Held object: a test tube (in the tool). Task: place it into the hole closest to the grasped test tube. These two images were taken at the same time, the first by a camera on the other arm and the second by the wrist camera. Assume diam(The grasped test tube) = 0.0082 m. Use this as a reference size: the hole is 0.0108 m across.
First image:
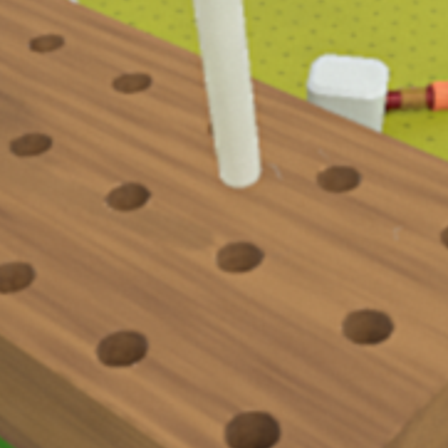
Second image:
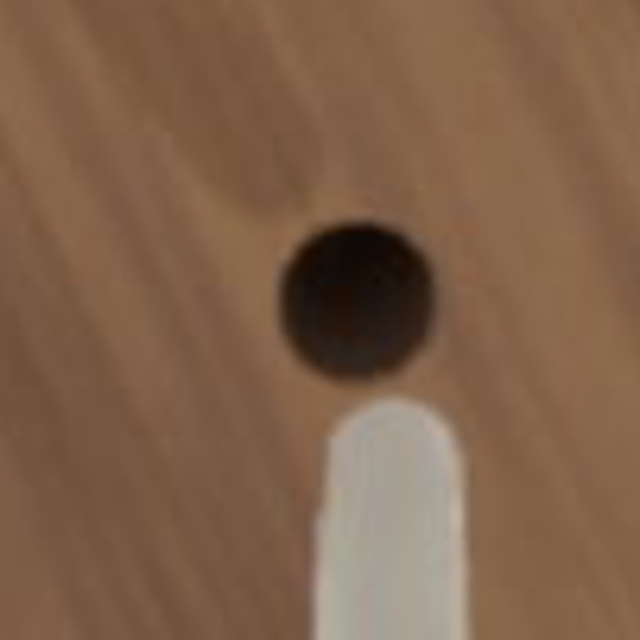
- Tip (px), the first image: (240, 175)
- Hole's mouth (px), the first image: (238, 256)
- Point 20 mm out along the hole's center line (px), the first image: (230, 181)
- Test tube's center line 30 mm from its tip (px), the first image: (222, 40)
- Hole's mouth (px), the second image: (357, 302)
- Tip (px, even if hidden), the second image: (391, 460)
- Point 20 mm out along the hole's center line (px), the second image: (366, 406)
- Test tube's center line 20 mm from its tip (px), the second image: (391, 602)
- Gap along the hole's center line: 22.7 mm
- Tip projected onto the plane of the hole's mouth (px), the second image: (378, 338)
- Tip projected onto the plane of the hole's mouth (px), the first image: (248, 260)
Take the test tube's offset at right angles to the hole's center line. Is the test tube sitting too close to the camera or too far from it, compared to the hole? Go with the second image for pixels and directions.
Too far
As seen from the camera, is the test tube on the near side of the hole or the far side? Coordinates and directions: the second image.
far
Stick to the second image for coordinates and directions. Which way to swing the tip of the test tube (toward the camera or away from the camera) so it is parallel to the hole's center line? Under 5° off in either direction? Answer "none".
none
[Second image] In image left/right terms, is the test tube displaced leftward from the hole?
No
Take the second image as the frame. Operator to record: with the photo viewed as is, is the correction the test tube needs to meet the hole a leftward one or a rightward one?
Leftward
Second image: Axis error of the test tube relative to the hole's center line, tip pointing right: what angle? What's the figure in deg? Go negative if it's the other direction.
+2
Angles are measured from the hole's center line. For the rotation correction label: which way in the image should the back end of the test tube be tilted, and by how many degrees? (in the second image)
Right, 2°
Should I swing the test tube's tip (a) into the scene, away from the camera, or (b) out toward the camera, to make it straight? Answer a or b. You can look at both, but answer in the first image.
b
